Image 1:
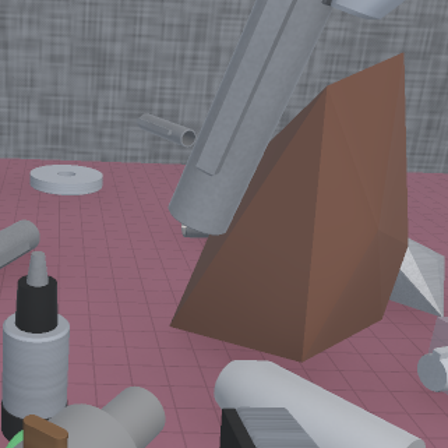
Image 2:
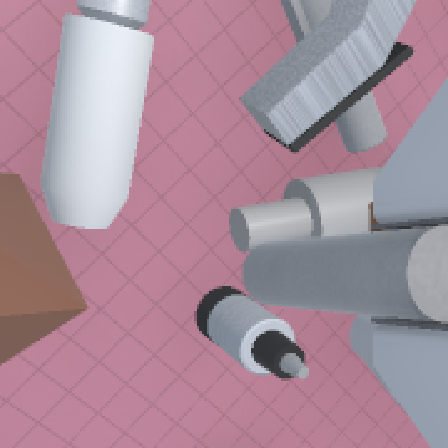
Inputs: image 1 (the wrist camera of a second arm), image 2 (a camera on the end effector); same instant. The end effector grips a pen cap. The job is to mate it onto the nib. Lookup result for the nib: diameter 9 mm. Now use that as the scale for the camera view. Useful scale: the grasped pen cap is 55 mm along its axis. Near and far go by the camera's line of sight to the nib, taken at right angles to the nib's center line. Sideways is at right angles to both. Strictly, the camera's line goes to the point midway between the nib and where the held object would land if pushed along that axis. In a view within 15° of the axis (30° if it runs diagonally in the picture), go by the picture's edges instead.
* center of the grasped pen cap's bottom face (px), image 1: (196, 219)
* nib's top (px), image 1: (38, 253)
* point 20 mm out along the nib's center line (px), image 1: (40, 156)
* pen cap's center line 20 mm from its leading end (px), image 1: (241, 121)
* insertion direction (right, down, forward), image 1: [-0.04, 0.94, 0.34]
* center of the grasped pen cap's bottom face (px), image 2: (272, 273)
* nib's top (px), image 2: (303, 373)
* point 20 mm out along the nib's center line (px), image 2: (354, 411)
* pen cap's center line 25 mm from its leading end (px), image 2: (333, 273)
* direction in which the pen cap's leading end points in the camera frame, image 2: [-0.53, 0.00, 0.85]
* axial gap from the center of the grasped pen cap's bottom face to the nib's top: 11.0 mm
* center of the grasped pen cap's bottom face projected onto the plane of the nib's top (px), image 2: (245, 258)
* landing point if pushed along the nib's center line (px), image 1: (191, 273)

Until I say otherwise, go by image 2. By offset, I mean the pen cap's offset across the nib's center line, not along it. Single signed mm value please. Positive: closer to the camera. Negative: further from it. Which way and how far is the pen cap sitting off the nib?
27.9

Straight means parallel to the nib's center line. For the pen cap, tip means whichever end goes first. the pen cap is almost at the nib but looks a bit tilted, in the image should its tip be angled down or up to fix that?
its tip should be angled up.

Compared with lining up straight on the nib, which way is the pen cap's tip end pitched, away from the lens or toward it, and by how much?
Away from the lens, 14°

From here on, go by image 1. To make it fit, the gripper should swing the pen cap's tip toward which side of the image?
Right

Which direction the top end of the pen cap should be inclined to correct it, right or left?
It should be inclined to the left.
